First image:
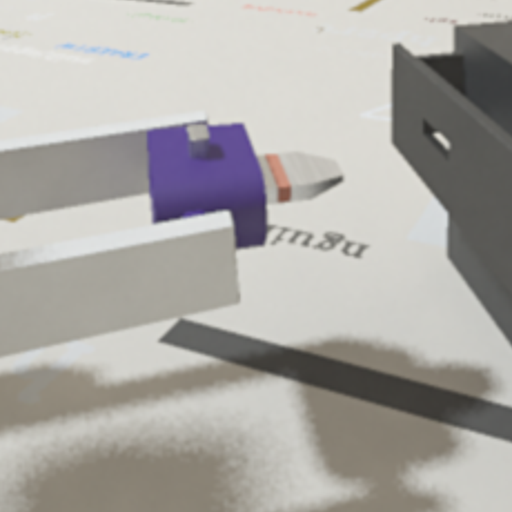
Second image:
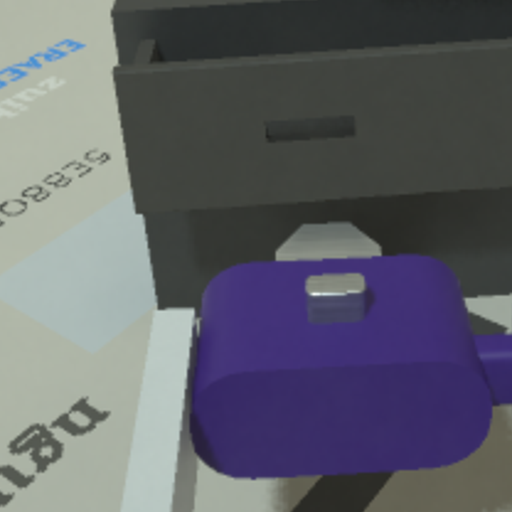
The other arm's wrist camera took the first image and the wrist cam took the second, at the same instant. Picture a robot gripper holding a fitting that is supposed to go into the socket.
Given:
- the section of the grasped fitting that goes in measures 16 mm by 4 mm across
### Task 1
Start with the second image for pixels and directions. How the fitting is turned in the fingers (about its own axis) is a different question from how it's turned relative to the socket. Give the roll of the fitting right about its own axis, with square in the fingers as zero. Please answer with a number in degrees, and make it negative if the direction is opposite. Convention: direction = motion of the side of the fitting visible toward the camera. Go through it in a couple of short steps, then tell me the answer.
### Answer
Across its tip, its midline runs from (302, 229) to (348, 227)
Square in the fingers, that would run from (302, 229) to (348, 227)
So it's rolled about 0°
Answer: 0
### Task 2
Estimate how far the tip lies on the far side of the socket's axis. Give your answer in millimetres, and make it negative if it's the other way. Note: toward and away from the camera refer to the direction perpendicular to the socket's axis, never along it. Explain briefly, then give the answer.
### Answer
The second image: tip at (325, 228), socket at (310, 129)
The first image: tip at (339, 170), socket at (435, 138)
Let g be the gap along the axis, d the offset away from the second image's camera, and s the offset to the right in the second image
s ≈ 1.5 mm
In the second image it looks 16.2 mm out along the axis: 0.51 g + 0.86 d - 0.01 s = 16.2
In the first image it looks 23.3 mm out along the axis: 0.94 g + 0.16 d - 0.31 s = 23.3
Solving: g = 24.6 mm, d = 4.3 mm
Answer: 4.3
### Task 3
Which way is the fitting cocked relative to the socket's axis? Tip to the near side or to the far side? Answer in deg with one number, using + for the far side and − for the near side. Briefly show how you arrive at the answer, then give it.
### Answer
If it were straight, the fitting would be seen about 36° from end-on
It's seen about 34° from end-on
Its rear end leans 36 - 34 = 2° to the near side, so its tip points to the far side
Answer: 2
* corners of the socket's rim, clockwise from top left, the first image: (423, 117), (448, 143), (448, 161), (423, 134)
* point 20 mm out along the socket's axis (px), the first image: (356, 149)
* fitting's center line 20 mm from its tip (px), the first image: (253, 180)
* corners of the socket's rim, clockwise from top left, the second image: (264, 121), (355, 115), (356, 136), (266, 142)
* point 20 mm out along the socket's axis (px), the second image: (314, 191)
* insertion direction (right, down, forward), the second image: [-0.05, -0.41, 0.91]
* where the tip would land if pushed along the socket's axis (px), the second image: (320, 147)
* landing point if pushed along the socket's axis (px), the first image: (437, 156)
